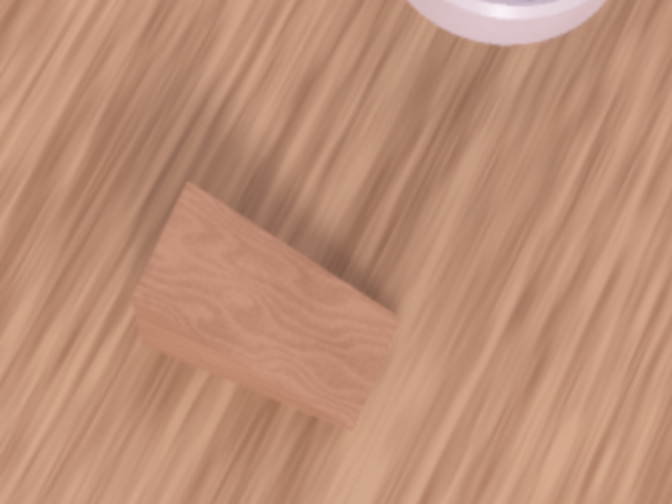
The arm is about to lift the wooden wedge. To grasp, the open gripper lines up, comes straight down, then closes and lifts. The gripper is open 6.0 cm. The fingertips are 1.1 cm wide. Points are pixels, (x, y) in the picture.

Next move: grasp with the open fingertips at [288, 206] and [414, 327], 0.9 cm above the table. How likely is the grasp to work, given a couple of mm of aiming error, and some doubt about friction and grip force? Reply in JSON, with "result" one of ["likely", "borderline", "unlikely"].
{"result": "unlikely"}
